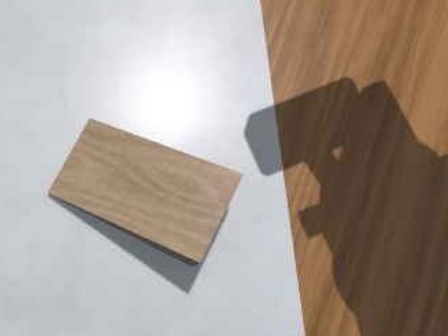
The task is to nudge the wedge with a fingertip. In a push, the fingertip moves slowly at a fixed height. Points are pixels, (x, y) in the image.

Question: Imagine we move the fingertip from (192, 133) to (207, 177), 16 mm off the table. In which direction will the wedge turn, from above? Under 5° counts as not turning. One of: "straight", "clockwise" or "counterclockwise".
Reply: clockwise
